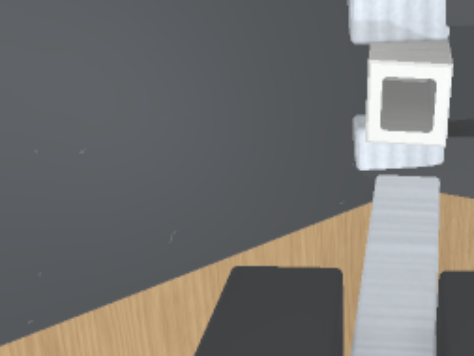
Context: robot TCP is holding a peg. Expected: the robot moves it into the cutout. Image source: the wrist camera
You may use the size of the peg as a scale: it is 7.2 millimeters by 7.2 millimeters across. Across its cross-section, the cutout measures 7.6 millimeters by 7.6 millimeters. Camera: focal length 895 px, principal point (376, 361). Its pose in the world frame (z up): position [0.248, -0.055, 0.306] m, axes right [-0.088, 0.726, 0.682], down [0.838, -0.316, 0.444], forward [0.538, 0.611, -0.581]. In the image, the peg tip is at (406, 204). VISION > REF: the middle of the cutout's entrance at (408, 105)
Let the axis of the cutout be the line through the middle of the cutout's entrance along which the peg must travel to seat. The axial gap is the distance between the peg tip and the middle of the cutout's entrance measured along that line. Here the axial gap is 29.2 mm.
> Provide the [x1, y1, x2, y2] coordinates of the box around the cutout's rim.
[379, 76, 437, 133]

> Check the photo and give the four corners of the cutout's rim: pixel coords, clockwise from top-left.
(382, 76), (437, 79), (432, 133), (379, 130)

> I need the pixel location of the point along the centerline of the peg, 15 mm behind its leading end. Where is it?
(401, 275)

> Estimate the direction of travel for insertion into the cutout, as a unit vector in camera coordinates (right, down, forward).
[0.02, -0.54, 0.84]

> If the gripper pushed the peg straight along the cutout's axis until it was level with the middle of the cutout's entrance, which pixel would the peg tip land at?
(406, 124)

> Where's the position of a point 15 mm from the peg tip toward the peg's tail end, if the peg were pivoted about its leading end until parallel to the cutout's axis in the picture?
(407, 262)

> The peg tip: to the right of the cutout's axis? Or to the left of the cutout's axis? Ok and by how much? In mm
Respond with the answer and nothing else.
left, 0.3 mm

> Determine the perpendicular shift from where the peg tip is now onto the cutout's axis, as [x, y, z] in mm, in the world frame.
[-2.8, 0.0, 0.0]

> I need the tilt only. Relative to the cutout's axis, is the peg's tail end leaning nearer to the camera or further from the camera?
further

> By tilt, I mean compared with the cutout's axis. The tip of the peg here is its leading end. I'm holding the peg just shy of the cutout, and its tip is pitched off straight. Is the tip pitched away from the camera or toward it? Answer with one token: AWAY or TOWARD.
TOWARD

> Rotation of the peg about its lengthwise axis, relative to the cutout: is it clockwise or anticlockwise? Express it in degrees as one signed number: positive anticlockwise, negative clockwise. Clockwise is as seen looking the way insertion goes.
2

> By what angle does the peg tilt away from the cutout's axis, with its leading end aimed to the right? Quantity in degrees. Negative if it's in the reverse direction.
3

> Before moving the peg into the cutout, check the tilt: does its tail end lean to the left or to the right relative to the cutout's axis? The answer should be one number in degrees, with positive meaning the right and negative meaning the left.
-3

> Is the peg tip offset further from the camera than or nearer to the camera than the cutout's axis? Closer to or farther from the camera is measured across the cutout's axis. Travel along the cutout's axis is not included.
further

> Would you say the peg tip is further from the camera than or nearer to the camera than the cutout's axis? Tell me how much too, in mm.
further, 2.8 mm

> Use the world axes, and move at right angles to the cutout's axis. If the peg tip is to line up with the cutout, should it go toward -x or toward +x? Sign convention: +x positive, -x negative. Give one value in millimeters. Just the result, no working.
-2.8

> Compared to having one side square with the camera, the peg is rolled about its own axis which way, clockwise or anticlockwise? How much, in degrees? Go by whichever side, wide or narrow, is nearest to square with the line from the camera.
anticlockwise, 2°

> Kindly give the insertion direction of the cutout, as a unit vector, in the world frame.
[0.00, 0.70, -0.71]

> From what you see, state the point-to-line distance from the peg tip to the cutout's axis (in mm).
2.8 mm
